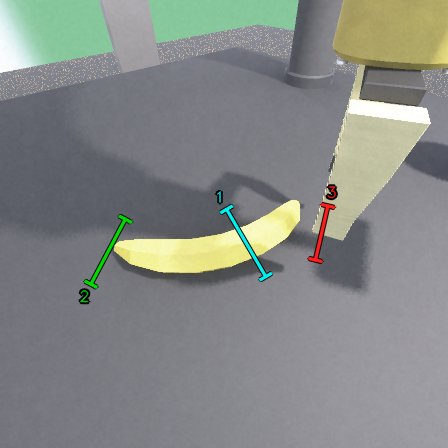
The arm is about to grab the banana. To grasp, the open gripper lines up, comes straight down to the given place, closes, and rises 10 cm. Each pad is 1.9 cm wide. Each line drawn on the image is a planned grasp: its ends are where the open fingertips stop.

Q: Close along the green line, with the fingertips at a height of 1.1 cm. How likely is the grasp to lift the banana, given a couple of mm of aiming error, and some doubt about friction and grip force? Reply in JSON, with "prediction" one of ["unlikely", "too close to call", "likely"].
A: {"prediction": "unlikely"}
